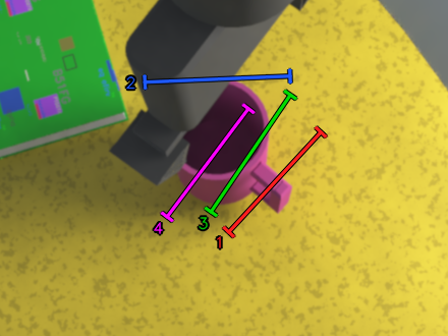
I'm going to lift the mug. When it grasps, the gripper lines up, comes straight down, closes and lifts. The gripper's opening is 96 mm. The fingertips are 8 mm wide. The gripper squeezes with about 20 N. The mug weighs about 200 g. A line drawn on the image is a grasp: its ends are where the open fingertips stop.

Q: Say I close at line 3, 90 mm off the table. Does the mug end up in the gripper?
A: No.
